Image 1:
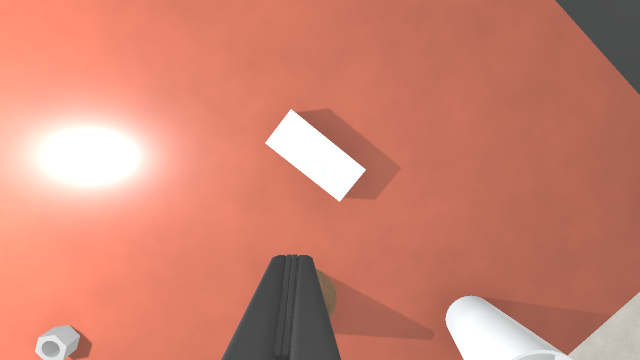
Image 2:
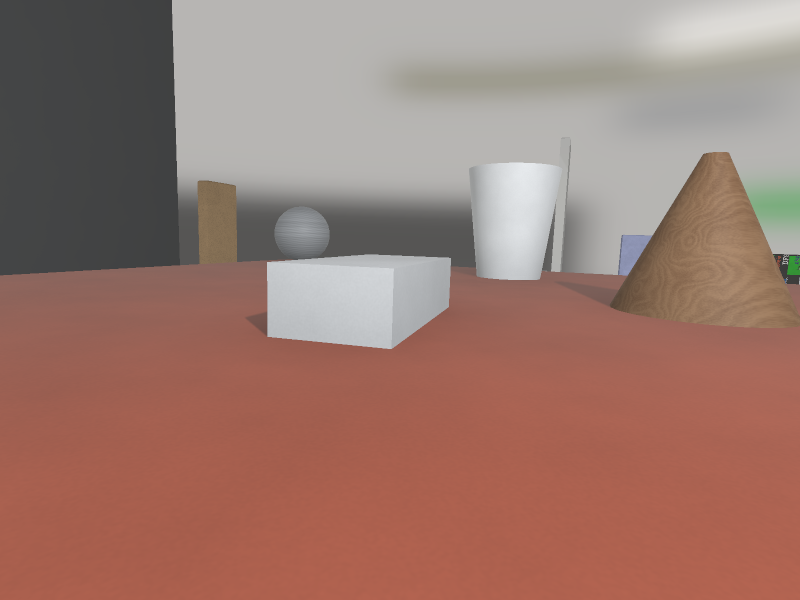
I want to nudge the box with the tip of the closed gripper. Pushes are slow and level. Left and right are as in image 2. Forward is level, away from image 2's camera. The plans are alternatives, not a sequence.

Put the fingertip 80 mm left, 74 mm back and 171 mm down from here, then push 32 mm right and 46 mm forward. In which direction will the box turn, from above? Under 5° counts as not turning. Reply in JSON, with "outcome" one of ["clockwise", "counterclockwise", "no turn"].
{"outcome": "no turn"}

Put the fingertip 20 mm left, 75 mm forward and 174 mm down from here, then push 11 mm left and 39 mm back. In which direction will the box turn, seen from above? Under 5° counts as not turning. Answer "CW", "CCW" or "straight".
straight

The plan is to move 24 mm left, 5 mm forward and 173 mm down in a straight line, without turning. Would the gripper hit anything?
Yes.

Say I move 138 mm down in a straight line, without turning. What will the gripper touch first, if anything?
Nothing

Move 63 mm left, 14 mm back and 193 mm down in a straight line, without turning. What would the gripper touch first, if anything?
The box

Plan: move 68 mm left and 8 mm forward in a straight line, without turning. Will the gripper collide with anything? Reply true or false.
false
